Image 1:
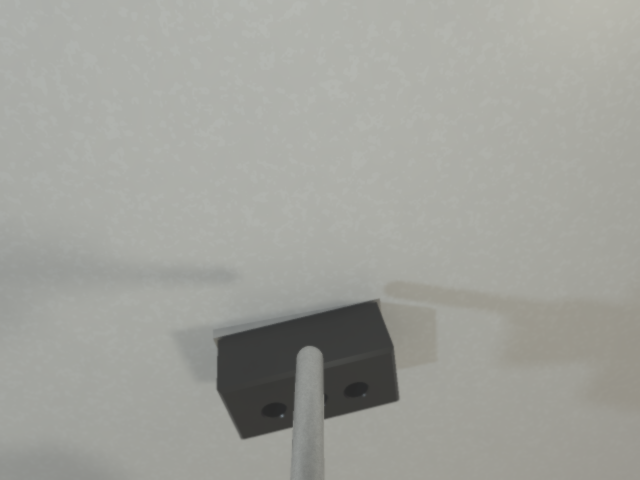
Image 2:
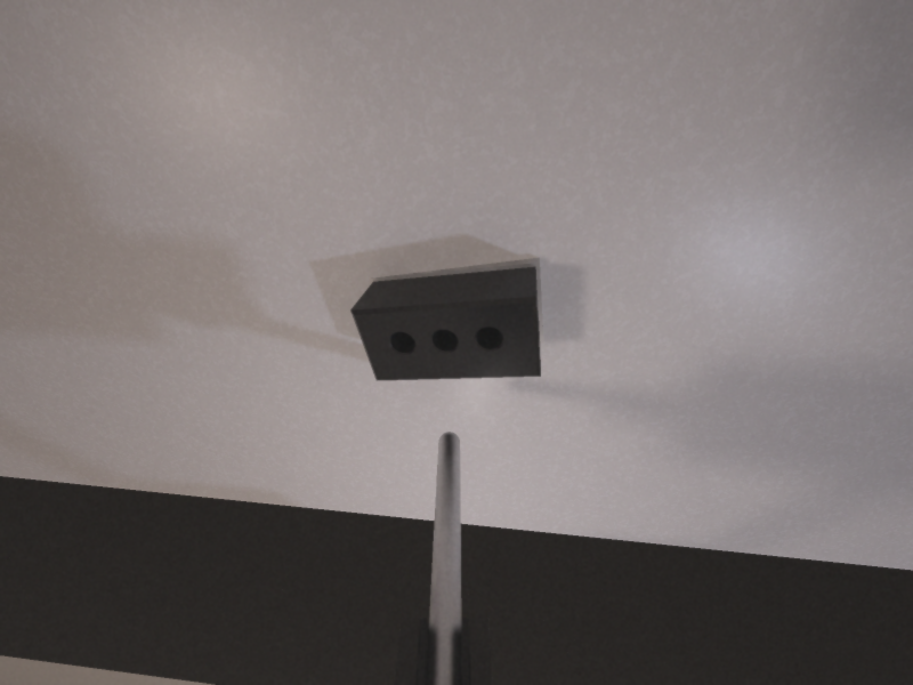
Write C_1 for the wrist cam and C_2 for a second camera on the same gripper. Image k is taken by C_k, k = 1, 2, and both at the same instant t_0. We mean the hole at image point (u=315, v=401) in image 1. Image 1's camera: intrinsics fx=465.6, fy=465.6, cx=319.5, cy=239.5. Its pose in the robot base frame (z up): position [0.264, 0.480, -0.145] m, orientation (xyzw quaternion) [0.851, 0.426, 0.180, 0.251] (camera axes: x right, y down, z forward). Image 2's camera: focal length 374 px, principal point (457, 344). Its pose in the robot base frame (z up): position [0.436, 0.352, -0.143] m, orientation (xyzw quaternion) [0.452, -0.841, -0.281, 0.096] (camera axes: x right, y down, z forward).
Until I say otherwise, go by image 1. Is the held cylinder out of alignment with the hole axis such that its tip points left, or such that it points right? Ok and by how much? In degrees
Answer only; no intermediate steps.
Right, 9°
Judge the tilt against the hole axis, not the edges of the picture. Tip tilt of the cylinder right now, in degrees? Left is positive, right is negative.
-9°
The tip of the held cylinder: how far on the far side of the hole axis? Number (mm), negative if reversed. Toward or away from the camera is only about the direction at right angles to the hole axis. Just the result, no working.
-36.5
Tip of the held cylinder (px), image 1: (310, 349)
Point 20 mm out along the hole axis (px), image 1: (325, 453)
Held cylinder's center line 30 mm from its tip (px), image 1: (308, 442)
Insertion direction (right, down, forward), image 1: [-0.16, -0.56, 0.81]
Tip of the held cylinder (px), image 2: (449, 434)
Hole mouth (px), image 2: (444, 341)
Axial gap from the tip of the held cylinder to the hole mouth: 8.2 mm
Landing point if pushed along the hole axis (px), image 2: (453, 418)
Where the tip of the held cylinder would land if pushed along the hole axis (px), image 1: (306, 329)
